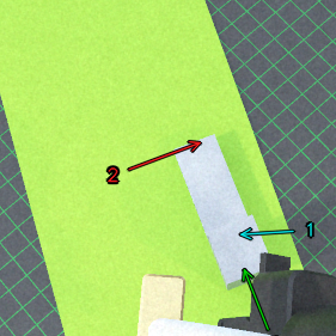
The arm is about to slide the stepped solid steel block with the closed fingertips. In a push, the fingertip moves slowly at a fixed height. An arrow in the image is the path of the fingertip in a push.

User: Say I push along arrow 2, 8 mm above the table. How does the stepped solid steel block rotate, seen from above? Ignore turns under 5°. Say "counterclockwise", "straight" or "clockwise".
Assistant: clockwise
